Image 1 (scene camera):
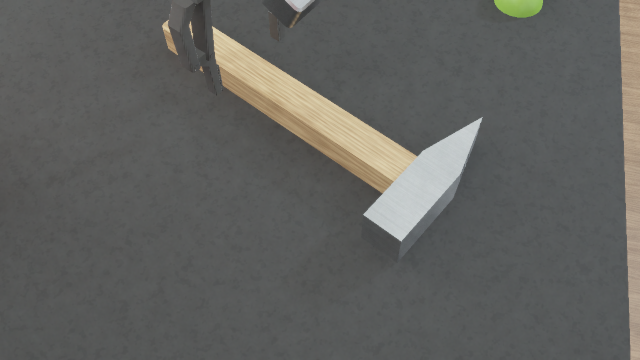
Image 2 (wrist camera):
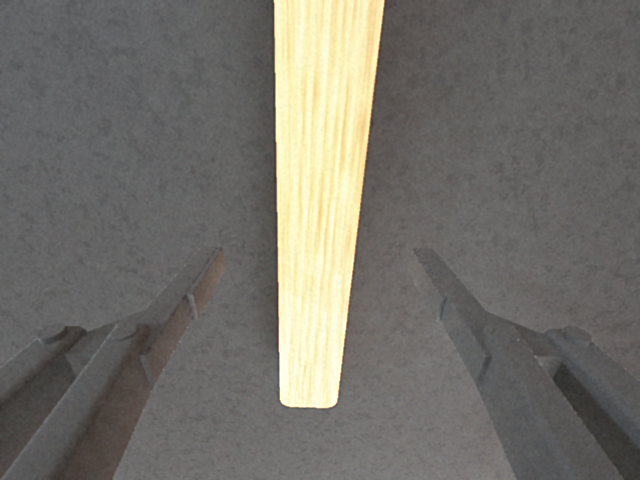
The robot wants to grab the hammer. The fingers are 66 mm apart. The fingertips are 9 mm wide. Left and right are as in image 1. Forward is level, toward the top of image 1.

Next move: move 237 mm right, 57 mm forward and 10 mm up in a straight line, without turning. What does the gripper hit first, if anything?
Nothing
